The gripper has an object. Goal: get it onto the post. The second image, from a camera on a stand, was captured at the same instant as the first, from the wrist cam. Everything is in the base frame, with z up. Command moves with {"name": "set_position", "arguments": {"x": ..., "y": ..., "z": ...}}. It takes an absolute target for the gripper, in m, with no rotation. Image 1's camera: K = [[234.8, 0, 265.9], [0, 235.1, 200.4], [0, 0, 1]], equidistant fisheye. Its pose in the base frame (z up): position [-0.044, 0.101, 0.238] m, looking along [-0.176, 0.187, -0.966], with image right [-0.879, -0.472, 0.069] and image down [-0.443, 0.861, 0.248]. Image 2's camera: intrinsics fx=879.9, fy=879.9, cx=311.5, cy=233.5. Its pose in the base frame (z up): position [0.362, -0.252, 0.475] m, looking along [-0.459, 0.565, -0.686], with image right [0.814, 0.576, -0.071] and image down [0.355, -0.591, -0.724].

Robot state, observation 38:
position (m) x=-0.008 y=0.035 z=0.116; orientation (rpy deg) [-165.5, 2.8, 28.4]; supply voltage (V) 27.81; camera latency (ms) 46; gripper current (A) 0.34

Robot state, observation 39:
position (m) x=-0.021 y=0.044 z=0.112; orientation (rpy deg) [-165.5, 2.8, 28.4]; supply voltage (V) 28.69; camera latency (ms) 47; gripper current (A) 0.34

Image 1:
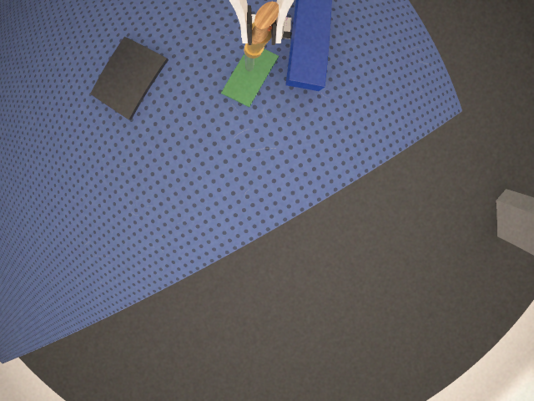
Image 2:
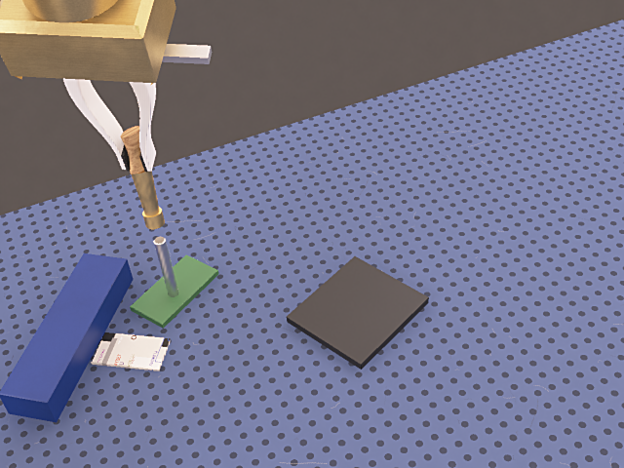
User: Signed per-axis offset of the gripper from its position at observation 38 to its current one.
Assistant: x=-0.013 y=0.009 z=-0.004
